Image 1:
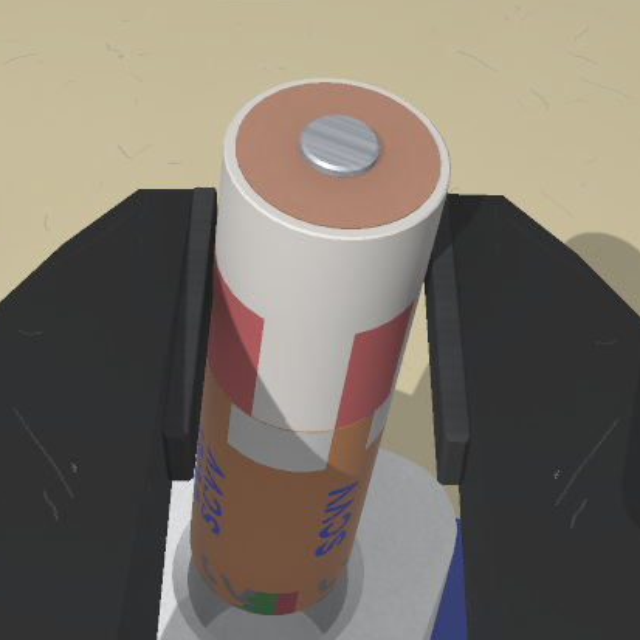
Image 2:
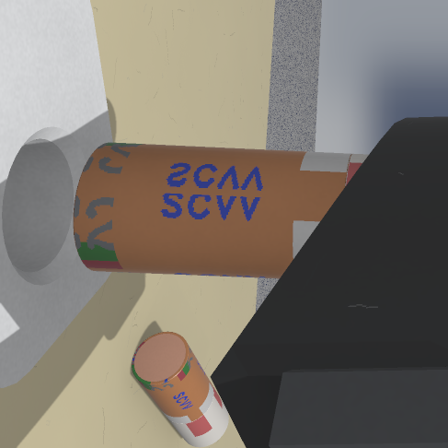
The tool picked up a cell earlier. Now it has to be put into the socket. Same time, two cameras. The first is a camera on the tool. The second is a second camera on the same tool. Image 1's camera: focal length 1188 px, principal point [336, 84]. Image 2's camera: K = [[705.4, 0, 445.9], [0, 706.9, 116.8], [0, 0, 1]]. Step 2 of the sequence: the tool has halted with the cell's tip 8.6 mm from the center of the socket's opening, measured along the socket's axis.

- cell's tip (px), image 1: [271, 536]
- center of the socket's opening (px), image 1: [268, 568]
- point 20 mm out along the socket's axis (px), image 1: [274, 488]
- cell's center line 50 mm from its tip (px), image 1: [314, 290]
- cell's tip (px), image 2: [102, 205]
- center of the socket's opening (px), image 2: [51, 204]
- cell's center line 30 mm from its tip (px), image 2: [285, 213]
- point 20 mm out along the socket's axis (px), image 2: [172, 205]
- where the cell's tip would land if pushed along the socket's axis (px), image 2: [50, 205]
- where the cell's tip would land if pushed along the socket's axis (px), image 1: [268, 568]
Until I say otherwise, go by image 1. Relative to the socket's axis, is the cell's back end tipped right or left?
right
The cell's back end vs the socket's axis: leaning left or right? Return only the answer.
right
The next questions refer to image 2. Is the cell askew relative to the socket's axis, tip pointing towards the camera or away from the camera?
towards
